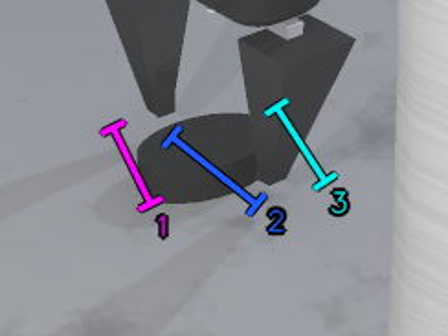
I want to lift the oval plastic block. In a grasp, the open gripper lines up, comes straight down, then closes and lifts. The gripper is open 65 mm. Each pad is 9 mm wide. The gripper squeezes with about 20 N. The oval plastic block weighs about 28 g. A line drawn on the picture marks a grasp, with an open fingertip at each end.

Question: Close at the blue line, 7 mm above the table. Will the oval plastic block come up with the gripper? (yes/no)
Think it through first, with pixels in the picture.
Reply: Open fingertips: (172, 136) and (256, 204)
Way in: clear.
The fingers overlap it by 8 mm from their tips.
Width at the pads: 40 mm
Once gripped, the pads press on it head-on.
Weight: about 28 g
Center of mass: (204, 157), 2 mm horizontally from the middle of where it's gripped
The pads can hold that.
Answer: yes
